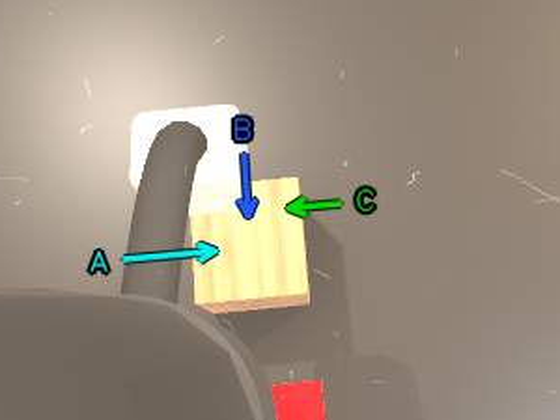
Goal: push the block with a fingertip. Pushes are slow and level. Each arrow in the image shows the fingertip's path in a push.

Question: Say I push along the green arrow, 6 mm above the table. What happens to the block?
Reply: It slides, and turns counterclockwise by about 20° (seen from above).
